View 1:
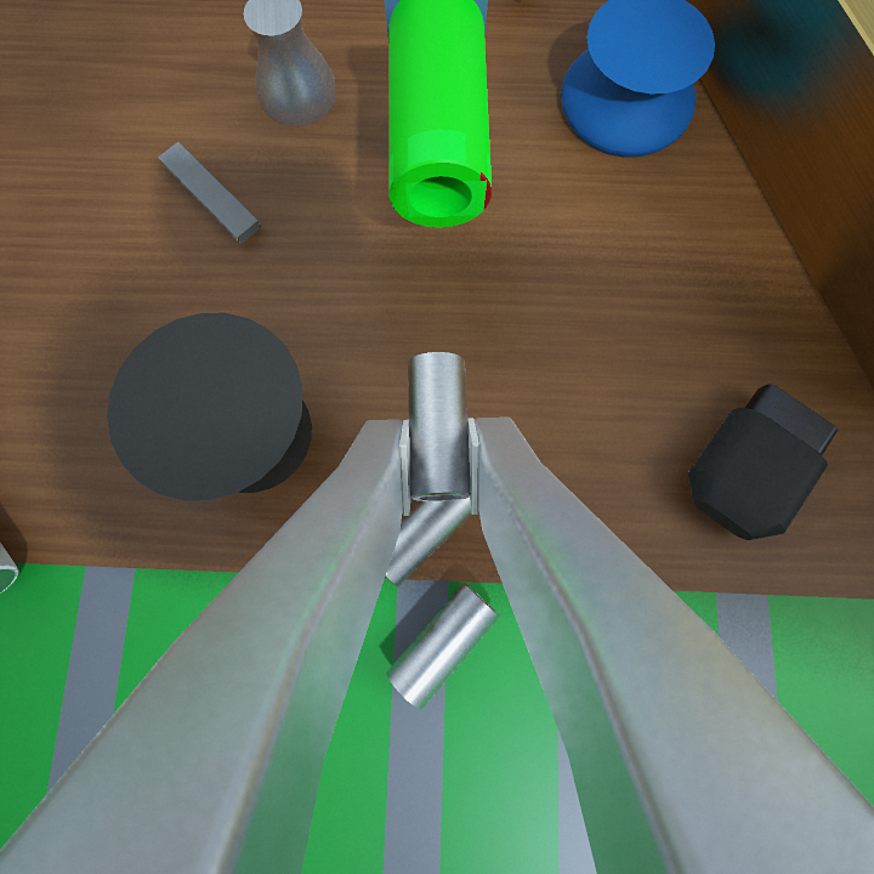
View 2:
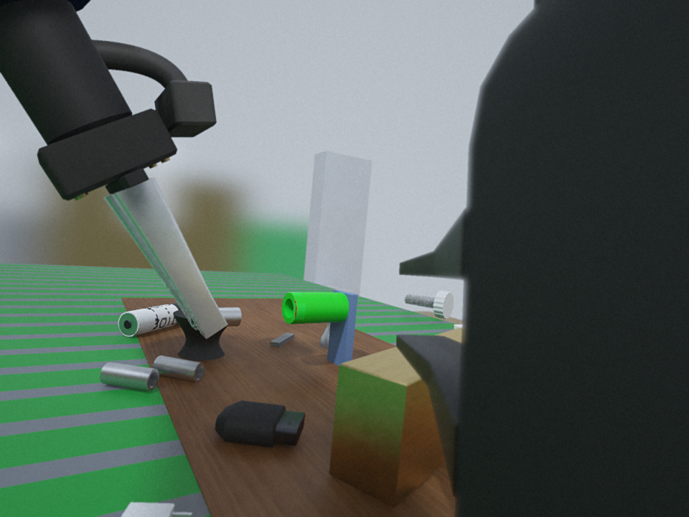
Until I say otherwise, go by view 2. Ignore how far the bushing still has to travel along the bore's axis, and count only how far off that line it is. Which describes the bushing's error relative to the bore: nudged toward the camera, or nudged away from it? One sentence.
It's nudged away from the camera.
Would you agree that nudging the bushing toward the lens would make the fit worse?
No
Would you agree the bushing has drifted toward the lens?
No
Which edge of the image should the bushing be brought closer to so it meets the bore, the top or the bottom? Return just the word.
top
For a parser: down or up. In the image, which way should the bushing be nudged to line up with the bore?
up
